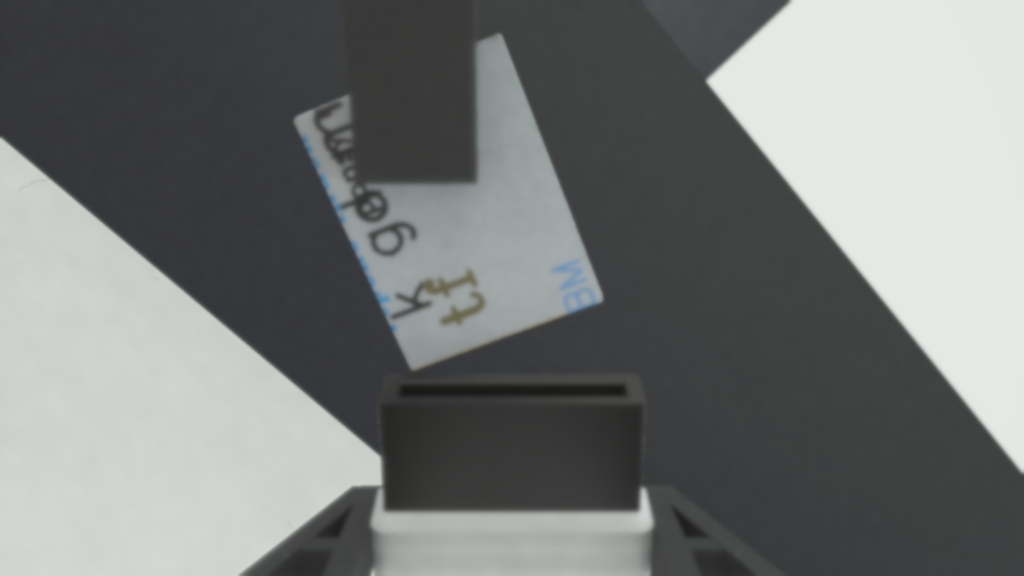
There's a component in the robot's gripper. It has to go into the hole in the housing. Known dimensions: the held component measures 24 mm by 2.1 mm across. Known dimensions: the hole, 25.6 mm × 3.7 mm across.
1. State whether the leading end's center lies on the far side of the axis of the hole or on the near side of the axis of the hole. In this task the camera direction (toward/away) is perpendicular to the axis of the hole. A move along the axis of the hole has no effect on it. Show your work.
Leading end at (506, 333), hole at (511, 388)
Gap along the axis ≈ 4.5 mm
Pushed straight in, it lands at (506, 368)
Its miss has a component of 20.2 px to the far side
Scale that way ≈ 3.64 px/mm
Offset = 20.2 / 3.64 = 5.5 mm
Answer: far side
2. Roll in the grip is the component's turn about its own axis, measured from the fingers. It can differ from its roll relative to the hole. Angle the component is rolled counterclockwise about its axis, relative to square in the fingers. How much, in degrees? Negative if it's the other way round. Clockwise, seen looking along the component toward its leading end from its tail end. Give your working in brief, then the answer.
Across its leading end, its midline runs from (413, 367) to (602, 298)
Square in the fingers, that would run from (412, 368) to (602, 297)
So it's rolled about 1° clockwise
Answer: -1
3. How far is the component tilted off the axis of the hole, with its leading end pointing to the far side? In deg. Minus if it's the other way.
0
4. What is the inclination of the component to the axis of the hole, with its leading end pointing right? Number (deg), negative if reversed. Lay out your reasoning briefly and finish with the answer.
Leading end at (506, 333)
10 mm back along its center line: (474, 258)
If it were straight, that would be at (506, 252)
The difference has a component of 32.2 px left
At about 8.75 px/mm, that's 32.2 / 8.75 = 3.7 mm
Its tail end leans asin(3.7 / 10) = 22° that way, so its leading end points right
Answer: +22
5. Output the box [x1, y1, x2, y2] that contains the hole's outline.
[397, 381, 626, 395]
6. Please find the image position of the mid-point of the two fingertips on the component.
(420, 170)
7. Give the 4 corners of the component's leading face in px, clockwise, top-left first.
(414, 364), (601, 295), (603, 301), (412, 371)
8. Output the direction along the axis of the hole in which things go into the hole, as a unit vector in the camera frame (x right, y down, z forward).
[0.00, 0.94, 0.34]
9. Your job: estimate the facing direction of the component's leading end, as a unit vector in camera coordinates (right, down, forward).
[0.37, 0.88, 0.31]
